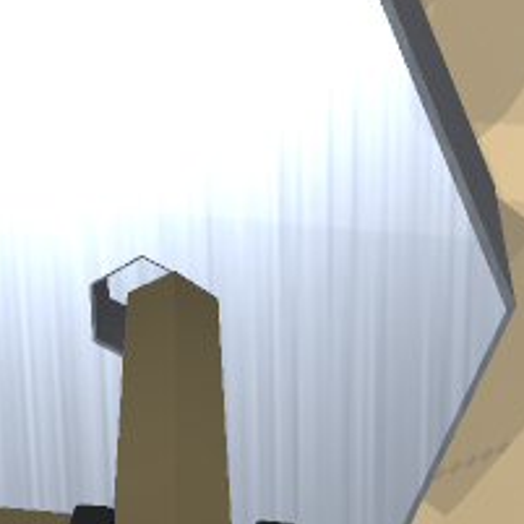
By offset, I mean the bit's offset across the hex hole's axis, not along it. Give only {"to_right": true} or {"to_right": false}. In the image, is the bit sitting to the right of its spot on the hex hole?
{"to_right": true}
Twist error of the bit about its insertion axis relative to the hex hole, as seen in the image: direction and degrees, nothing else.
clockwise 5°
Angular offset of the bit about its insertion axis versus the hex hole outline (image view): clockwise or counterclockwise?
clockwise
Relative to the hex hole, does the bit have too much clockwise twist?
Yes.
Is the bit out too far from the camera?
No
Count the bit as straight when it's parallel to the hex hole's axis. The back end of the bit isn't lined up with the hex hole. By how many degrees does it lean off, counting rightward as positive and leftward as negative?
+4°
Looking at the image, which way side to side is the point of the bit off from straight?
Left
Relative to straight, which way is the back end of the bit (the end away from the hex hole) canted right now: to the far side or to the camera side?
Camera side
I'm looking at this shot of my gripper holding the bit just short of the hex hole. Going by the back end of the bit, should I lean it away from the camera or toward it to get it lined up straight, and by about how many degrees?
Away from the camera, 3°
